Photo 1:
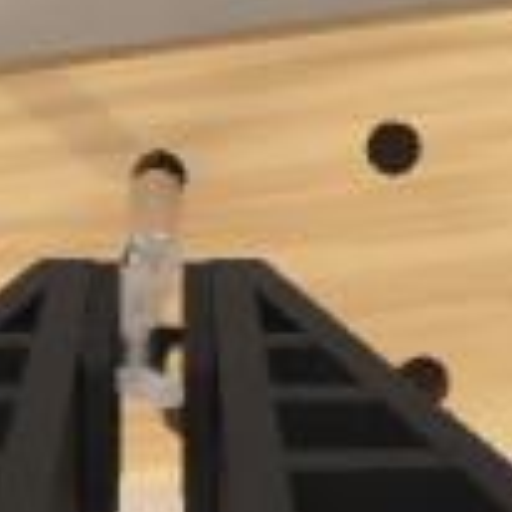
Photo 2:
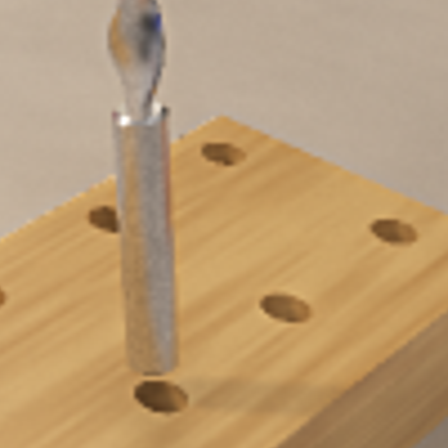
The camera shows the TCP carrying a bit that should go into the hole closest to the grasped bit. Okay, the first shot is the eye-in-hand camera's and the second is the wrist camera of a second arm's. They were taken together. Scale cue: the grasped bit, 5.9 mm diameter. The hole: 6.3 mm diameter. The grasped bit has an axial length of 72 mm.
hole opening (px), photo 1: (158, 177)
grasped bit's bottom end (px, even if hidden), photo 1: (156, 194)
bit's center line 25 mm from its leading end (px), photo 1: (154, 245)
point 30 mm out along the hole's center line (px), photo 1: (123, 182)
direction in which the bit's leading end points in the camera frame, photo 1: [-0.03, -0.15, 0.99]
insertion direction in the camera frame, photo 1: [0.08, 0.03, 1.00]
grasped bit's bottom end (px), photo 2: (153, 364)
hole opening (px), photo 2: (161, 396)
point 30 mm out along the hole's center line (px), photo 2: (208, 171)
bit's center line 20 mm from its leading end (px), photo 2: (145, 211)
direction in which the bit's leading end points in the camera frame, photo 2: [0.14, 0.87, 0.47]
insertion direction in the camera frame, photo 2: [-0.05, 0.84, 0.54]
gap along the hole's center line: 3 mm
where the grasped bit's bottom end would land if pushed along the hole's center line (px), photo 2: (148, 388)
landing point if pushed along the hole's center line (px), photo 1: (159, 193)
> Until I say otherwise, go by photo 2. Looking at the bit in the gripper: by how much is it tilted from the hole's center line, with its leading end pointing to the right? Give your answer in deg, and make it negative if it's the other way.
11.8
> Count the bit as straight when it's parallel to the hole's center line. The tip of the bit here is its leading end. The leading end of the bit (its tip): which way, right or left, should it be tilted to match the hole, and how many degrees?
Left, 11.8°
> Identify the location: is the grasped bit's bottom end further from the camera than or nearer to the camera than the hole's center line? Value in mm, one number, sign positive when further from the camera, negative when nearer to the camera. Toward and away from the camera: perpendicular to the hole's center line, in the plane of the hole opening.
1
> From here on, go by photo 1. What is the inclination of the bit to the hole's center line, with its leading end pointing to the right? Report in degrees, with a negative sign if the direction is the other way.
-6.2
